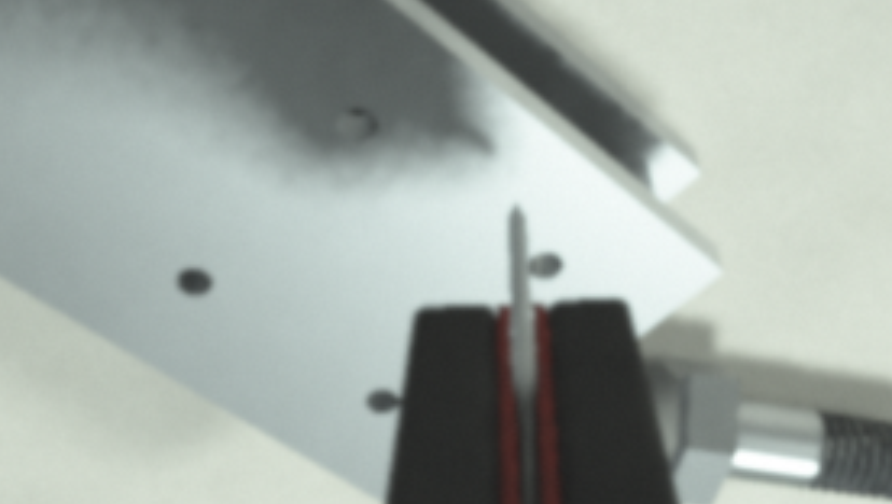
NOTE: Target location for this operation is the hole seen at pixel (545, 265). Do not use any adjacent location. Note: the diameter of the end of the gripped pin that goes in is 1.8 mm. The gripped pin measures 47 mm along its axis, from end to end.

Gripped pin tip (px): (516, 203)
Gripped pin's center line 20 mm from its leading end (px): (522, 334)
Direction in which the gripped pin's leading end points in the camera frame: [-0.04, -0.69, 0.72]
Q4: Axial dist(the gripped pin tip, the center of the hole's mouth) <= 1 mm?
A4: No
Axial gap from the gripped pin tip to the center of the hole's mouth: 4.8 mm
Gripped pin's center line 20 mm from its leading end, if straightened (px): (532, 351)
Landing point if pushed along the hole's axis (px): (512, 171)
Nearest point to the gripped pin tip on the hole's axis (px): (549, 298)
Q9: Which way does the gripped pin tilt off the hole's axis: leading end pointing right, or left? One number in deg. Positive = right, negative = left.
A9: 2
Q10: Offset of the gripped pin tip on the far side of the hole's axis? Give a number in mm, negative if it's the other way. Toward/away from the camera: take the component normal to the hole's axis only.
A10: -11.6
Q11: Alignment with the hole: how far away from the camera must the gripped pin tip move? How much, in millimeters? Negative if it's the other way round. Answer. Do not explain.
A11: 11.6
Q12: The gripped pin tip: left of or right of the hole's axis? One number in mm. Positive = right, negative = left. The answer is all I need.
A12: -2.1
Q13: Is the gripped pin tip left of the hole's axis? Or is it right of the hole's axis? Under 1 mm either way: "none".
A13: Left
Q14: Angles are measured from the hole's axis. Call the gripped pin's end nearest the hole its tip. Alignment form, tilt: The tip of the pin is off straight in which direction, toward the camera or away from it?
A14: The tip is off straight by 6° away from the camera.
